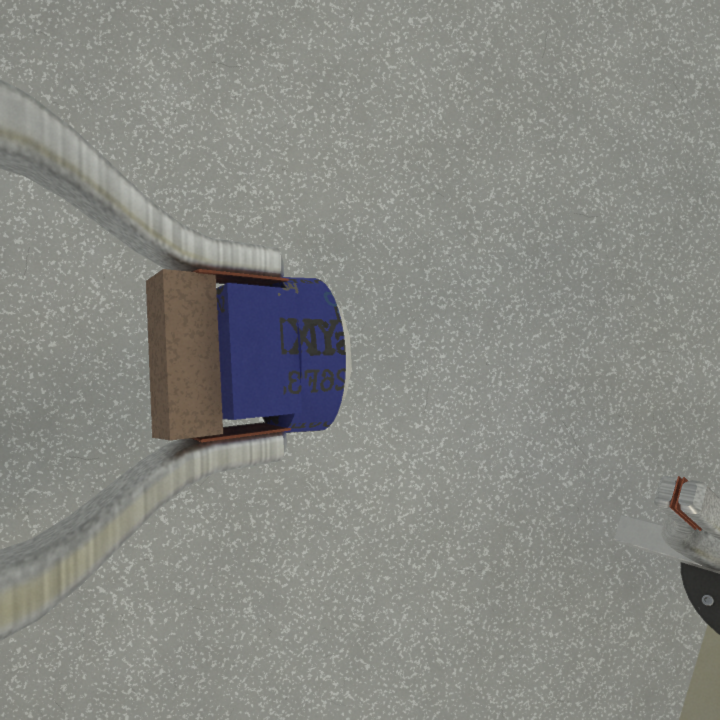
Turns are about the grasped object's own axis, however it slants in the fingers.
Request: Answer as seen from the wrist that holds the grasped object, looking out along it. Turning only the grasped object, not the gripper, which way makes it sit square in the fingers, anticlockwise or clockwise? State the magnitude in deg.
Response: 4.5° clockwise
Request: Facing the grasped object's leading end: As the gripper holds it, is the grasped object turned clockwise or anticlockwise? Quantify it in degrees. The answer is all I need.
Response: 4.5° clockwise
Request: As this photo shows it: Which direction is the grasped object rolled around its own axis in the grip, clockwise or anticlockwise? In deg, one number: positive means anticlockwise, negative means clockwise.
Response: 4.5
